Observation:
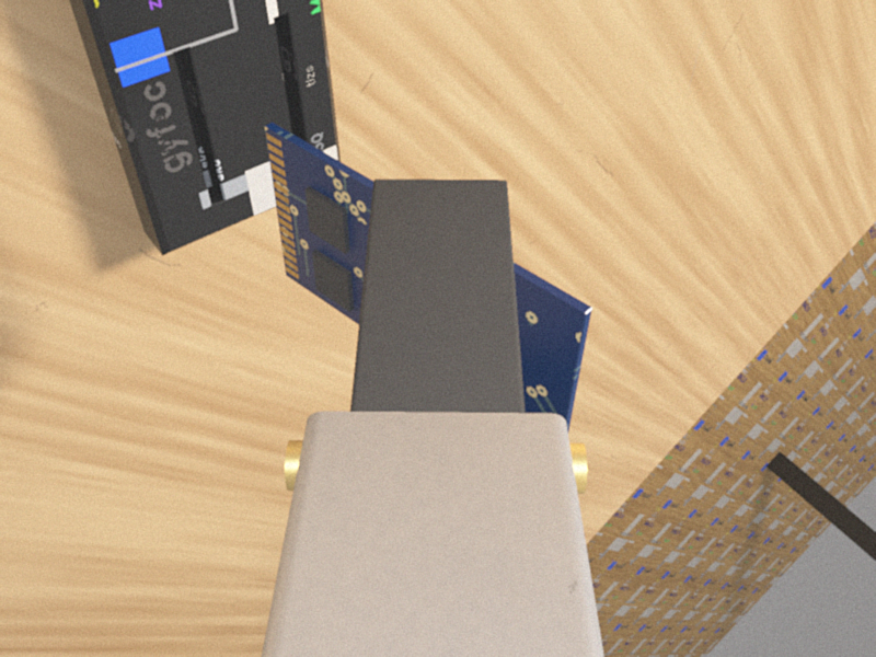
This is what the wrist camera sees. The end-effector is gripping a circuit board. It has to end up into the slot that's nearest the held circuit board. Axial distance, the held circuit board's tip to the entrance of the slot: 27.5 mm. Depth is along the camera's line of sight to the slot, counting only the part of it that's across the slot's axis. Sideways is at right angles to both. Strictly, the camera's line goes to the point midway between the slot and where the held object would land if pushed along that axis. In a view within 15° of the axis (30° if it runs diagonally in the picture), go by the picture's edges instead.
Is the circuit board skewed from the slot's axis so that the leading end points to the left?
Yes

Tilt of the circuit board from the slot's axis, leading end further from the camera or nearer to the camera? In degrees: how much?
6.9° nearer

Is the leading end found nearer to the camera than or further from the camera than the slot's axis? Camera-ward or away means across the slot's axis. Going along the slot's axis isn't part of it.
Further

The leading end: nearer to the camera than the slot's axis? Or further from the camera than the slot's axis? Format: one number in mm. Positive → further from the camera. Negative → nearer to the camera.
1.4

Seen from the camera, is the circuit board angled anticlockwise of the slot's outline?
No

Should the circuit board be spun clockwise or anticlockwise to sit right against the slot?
anticlockwise

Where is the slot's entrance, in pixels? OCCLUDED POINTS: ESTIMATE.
(201, 132)

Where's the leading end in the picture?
(278, 203)

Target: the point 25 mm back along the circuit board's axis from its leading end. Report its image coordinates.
(379, 267)

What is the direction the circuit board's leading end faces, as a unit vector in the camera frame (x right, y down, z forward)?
[-0.75, -0.49, 0.45]

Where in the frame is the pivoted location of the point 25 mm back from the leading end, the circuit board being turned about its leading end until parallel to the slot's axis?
(352, 281)

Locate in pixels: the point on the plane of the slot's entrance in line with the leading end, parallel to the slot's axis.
(210, 131)

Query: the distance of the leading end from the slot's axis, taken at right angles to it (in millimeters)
2.0
